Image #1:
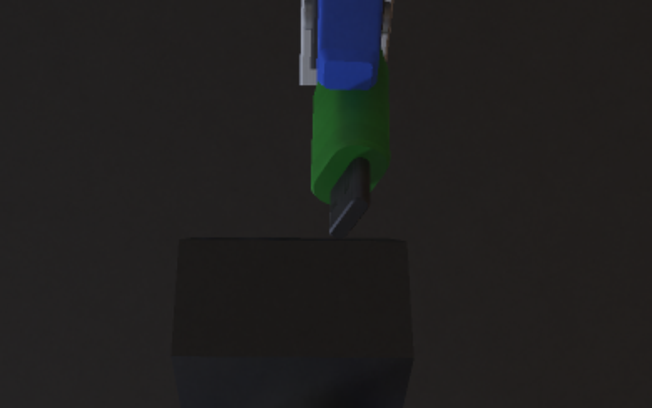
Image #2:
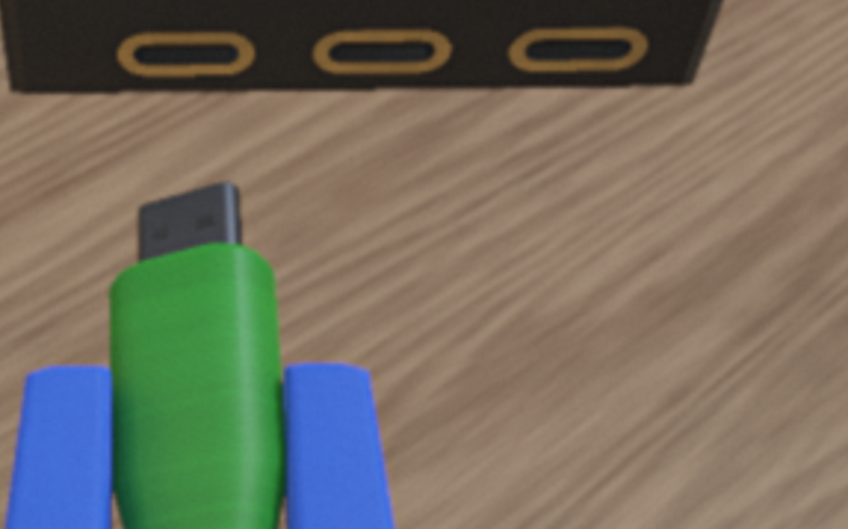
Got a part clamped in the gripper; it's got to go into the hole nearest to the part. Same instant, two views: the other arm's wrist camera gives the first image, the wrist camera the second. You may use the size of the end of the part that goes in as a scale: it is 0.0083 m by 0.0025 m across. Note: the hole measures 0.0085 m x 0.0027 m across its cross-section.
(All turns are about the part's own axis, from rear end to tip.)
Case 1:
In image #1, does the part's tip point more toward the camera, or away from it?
Toward

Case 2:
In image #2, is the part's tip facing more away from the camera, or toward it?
Away

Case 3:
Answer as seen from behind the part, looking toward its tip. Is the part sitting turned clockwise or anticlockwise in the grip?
Anticlockwise

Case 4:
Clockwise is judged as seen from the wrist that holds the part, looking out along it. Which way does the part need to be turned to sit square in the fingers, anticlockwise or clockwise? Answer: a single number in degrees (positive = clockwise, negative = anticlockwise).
23.4

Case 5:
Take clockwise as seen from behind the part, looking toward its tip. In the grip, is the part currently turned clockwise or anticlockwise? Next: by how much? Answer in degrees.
23.4 deg anticlockwise

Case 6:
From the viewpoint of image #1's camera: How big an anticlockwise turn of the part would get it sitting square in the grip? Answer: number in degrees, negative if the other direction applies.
23.4
